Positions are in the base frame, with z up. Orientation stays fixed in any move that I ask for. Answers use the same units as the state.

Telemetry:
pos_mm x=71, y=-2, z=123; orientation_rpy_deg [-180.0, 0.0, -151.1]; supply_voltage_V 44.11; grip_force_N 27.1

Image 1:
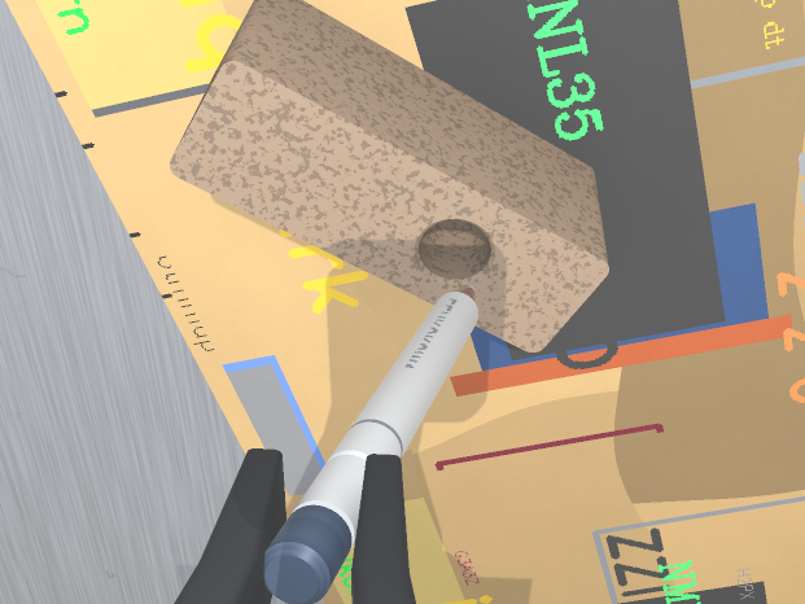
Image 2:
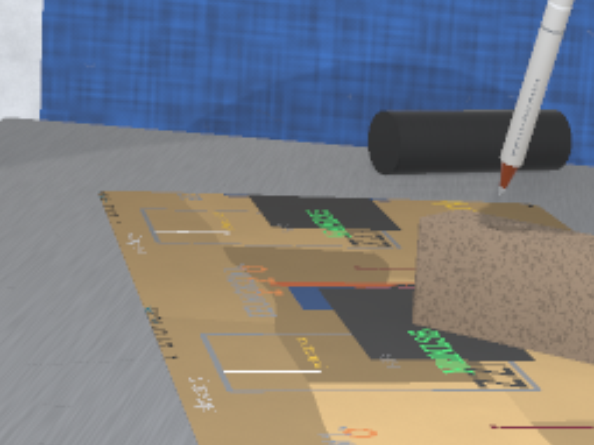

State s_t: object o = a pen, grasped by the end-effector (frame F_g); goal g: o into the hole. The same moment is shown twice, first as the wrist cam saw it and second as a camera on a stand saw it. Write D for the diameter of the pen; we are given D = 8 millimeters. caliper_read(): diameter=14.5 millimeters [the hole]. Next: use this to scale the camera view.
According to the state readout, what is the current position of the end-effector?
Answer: x=71, y=-2, z=123
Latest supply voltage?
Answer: 44.11 V
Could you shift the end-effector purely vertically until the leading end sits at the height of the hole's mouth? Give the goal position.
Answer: x=71, y=-2, z=112
